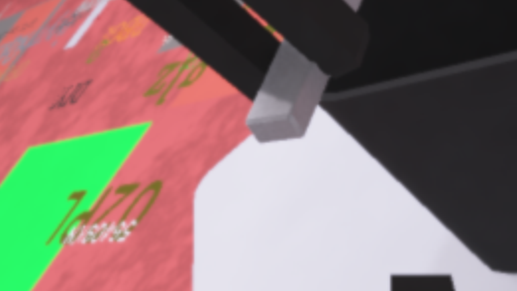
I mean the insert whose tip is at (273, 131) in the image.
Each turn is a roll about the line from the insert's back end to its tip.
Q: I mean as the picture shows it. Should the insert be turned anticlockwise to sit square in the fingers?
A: Yes

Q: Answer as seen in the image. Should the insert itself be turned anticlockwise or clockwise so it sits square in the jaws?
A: Anticlockwise
